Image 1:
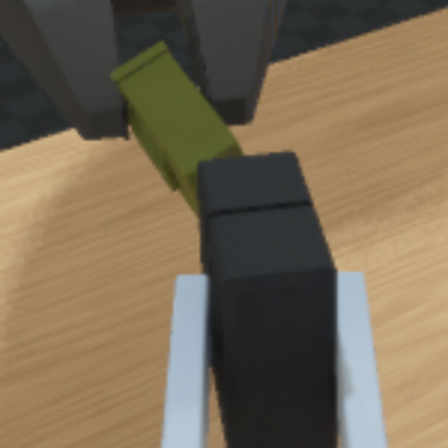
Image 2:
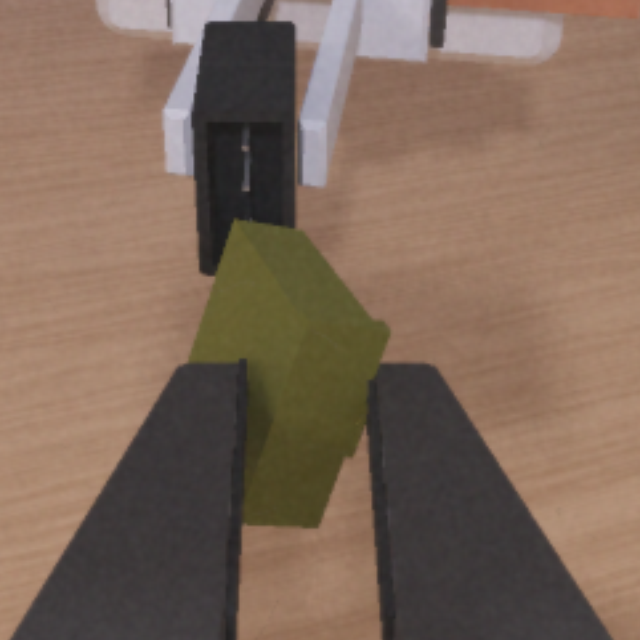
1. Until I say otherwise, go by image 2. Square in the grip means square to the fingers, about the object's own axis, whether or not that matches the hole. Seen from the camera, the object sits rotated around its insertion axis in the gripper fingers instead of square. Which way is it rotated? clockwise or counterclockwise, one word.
clockwise
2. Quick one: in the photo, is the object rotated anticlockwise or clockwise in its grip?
It's rotated clockwise in its grip.
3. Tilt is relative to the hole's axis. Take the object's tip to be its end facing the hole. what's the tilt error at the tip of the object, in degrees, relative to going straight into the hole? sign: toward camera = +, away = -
-11°
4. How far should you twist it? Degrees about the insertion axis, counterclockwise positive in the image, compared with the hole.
+21
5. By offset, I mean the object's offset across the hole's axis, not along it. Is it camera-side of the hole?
No.
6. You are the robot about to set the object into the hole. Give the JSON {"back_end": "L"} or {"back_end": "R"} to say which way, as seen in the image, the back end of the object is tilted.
{"back_end": "R"}
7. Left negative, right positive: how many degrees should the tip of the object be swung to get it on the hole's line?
19°
